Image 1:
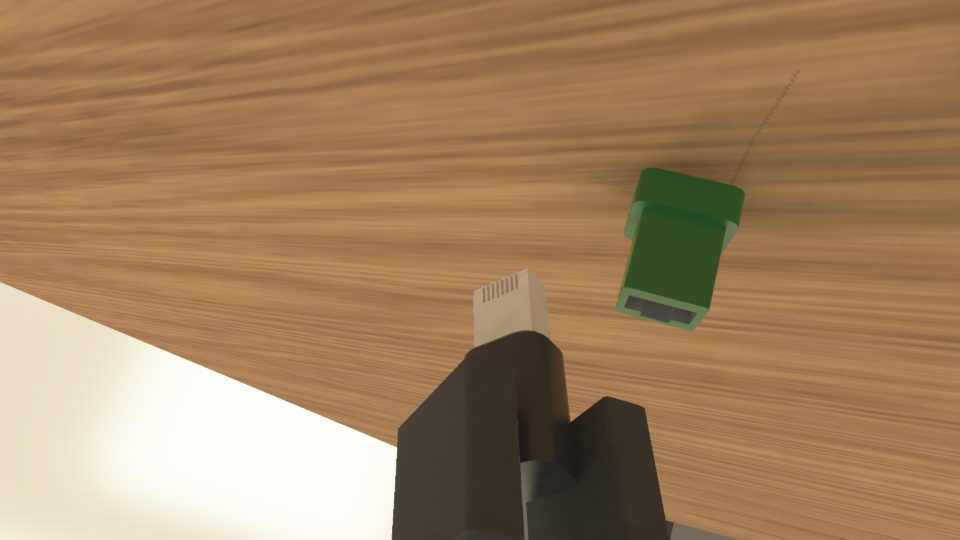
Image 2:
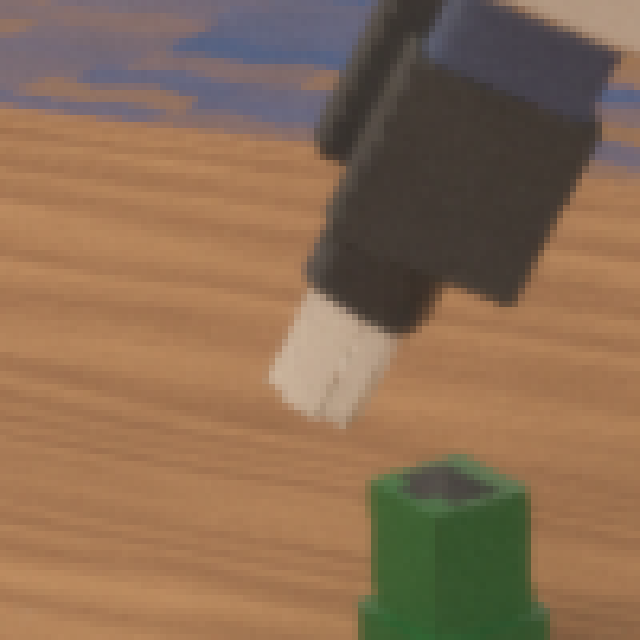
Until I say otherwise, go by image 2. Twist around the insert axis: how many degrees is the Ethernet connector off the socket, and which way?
33°, counterclockwise
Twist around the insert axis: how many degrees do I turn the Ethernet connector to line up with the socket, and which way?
33°, clockwise
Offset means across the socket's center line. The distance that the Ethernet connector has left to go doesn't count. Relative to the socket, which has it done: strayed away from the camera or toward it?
away
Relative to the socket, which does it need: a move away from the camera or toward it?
toward
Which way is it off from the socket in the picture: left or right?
Left
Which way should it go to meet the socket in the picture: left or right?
Right
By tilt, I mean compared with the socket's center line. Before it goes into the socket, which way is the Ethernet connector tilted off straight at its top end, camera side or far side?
Camera side
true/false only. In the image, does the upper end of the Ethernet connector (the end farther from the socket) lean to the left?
false
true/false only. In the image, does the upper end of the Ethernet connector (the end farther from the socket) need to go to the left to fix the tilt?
true
